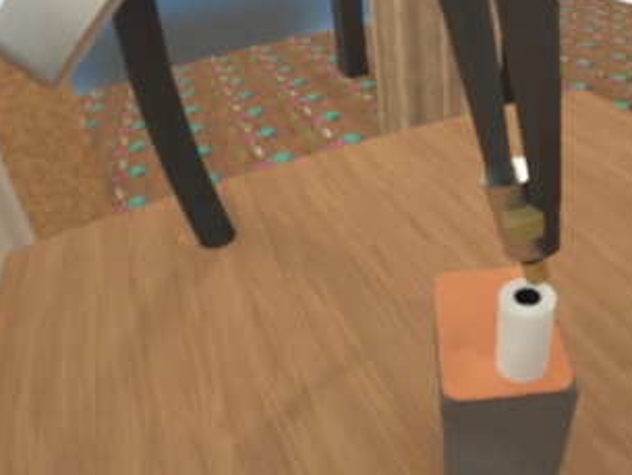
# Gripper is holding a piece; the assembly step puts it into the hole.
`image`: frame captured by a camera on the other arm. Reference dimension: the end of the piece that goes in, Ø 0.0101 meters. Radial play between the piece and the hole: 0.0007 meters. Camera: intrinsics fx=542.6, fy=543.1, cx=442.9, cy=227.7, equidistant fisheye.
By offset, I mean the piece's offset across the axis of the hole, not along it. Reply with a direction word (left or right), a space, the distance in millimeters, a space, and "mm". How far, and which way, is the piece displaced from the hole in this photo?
right 3.5 mm

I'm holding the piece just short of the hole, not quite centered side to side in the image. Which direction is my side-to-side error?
Rightward.

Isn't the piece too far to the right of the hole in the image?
Yes

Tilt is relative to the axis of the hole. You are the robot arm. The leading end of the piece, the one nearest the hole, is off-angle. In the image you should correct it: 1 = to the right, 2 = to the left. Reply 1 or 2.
2

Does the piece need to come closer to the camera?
Yes.
